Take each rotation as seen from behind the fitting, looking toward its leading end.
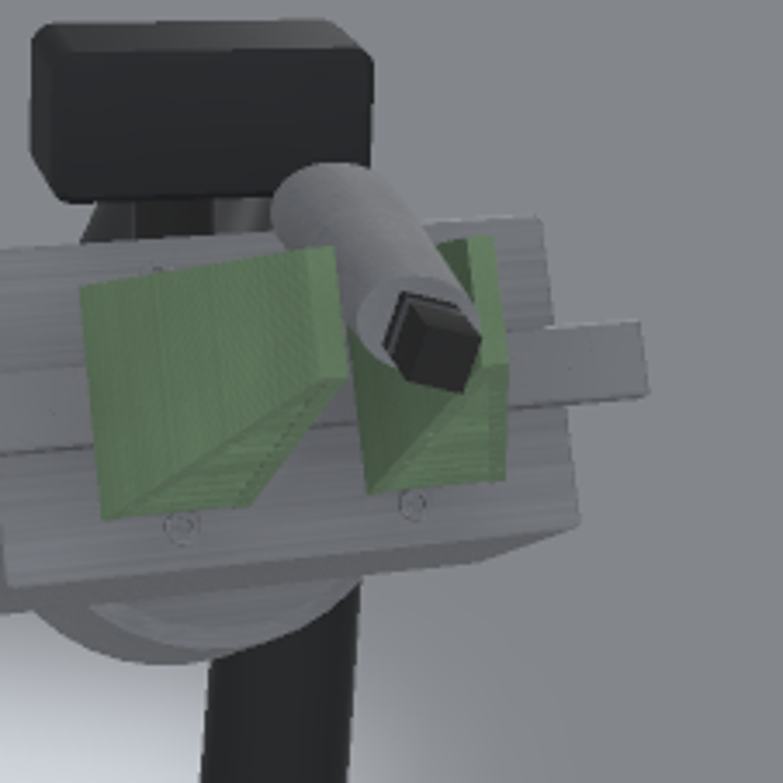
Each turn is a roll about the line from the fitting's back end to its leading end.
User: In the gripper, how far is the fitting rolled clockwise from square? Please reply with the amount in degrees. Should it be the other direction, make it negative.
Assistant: -17
